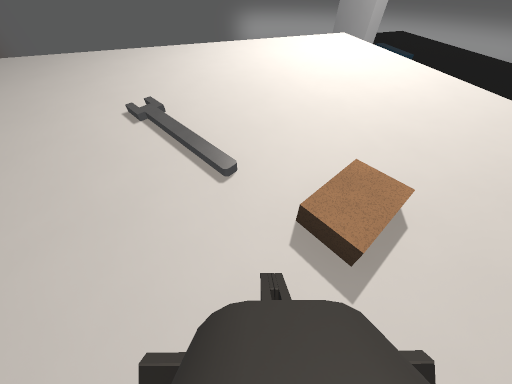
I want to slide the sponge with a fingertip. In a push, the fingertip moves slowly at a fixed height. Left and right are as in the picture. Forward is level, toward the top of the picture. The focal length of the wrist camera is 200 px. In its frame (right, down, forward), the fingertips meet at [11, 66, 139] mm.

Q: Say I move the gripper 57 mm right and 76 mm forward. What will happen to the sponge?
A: It slides, and turns clockwise by about 20° (seen from above).

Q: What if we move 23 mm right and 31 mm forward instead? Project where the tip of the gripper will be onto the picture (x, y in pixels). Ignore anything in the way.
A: [297, 245]

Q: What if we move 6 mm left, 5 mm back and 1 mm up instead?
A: [262, 294]
